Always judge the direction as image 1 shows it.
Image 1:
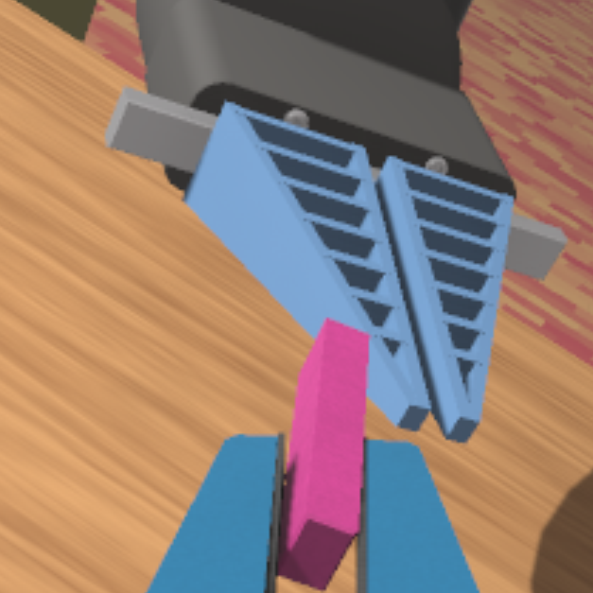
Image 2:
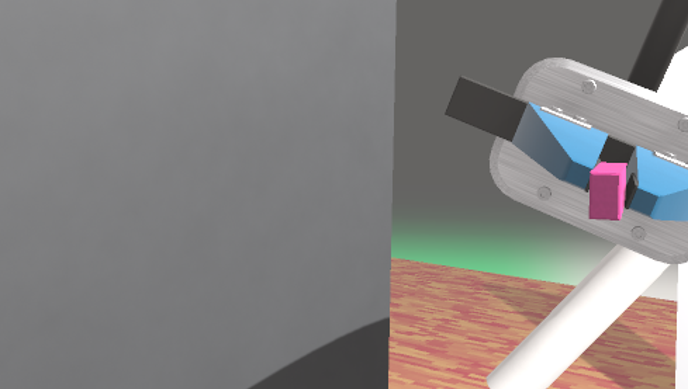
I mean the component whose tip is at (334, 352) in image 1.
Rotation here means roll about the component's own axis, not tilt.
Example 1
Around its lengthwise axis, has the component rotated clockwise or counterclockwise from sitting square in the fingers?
clockwise
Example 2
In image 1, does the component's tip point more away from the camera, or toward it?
away
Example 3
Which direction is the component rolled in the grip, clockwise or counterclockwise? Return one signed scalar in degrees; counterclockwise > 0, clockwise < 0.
-21
